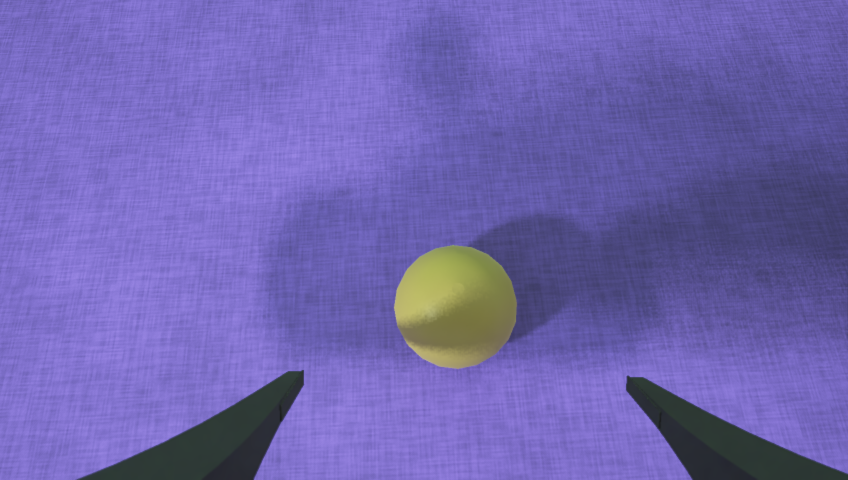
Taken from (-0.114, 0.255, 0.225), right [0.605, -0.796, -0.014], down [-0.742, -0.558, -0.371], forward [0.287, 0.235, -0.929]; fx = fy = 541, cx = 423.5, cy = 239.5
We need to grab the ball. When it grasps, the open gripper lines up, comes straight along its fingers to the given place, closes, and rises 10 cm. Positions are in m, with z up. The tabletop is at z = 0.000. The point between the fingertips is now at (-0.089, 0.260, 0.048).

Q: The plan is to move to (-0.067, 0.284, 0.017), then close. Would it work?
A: Yes
